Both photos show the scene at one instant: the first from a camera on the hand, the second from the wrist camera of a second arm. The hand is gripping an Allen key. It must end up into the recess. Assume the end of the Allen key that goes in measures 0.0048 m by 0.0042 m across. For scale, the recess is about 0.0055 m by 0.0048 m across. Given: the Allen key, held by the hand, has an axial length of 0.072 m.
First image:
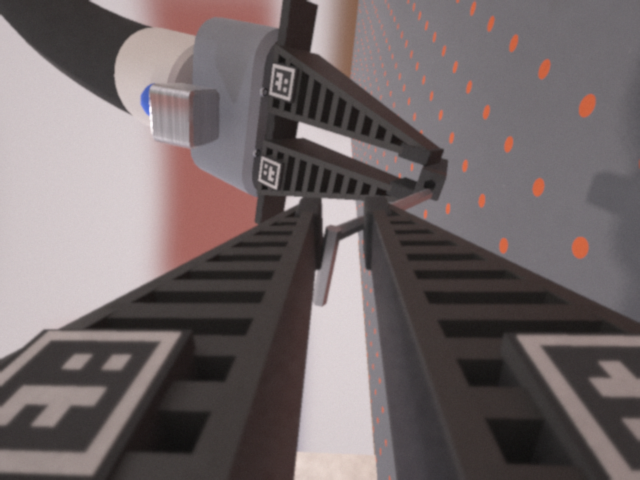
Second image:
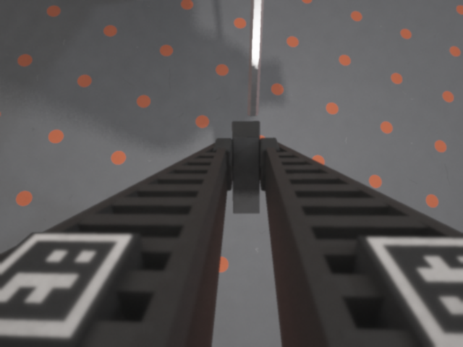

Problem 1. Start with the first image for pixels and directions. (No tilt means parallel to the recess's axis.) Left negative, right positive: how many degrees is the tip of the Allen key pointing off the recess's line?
19°
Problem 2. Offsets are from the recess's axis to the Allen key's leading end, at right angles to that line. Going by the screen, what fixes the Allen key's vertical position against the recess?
Bring it higher
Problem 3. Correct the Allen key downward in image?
No
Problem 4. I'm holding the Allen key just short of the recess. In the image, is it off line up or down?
down
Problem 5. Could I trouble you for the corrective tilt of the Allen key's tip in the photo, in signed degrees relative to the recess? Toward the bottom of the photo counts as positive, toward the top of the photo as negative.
-2°
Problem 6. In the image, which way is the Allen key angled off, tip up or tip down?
Tip down
